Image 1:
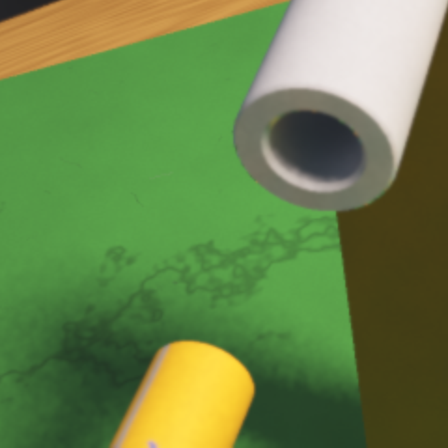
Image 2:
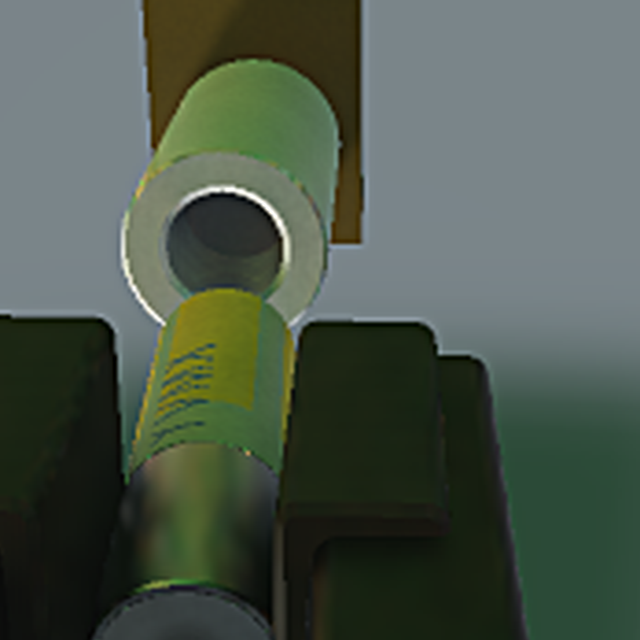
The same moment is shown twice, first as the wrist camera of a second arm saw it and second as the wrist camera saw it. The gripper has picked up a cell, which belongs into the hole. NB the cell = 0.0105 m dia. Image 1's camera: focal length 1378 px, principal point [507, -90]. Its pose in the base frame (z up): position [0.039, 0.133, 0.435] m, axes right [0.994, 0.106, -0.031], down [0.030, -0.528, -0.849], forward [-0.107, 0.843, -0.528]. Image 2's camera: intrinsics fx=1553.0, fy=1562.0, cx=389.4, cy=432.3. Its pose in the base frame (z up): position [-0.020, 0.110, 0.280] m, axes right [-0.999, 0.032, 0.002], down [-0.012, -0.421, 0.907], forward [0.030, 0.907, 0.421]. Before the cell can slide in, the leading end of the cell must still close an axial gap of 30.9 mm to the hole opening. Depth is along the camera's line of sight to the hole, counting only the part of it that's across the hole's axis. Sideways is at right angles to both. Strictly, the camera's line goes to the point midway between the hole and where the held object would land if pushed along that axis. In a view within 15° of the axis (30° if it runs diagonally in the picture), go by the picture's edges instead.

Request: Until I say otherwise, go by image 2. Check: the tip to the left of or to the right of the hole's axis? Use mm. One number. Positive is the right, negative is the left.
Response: 2.4
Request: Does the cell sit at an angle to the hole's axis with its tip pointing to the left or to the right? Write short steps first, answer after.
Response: Tip at [226, 352]
30 mm back along its center line: [203, 540]
If it were straight, that would be at [179, 542]
The difference has a component of 21.7 px to the right
At about 16.97 px/mm, that's 21.7 / 16.97 = 1.3 mm
Its back end leans asin(1.3 / 30) = 2° that way, so its tip points to the left
Answer: left
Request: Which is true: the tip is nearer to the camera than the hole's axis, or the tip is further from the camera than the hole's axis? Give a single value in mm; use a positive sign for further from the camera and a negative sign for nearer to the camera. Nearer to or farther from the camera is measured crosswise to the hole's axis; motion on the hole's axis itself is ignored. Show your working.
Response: Image 2: tip at [226, 352], hole at [224, 251]
Image 1: tip at [204, 375], hole at [314, 151]
Let g be the gap along the axis, d the offset away from image 2's camera, and s the offset to the right in image 2
s ≈ 2.4 mm
In image 2 it looks 7.3 mm out along the axis: 0.33 g + 0.94 d - 0.02 s = 7.3
In image 1 it looks 24.0 mm out along the axis: 0.71 g - 0.71 d + 0.06 s = 24.0
Solving: g = 30.7 mm, d = -2.9 mm
Answer: -2.9
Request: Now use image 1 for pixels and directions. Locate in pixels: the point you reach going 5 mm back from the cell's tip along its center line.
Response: [185, 417]
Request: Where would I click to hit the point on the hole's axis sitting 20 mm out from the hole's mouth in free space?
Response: [264, 280]
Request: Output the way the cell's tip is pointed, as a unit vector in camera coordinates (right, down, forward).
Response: [0.19, -0.53, 0.83]
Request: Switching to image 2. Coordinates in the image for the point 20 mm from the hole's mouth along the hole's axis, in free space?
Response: [201, 326]
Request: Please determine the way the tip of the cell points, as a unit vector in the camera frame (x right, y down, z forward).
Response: [-0.05, -0.42, 0.91]
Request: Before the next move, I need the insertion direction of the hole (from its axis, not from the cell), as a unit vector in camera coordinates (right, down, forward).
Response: [0.00, -0.42, 0.91]
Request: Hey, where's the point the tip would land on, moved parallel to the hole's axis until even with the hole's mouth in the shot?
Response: [257, 229]
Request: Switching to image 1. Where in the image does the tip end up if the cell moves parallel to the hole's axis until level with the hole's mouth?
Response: [289, 163]
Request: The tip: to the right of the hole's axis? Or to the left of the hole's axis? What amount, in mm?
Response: left, 2.2 mm
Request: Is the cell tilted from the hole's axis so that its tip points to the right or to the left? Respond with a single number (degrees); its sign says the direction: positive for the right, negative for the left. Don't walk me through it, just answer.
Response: 2
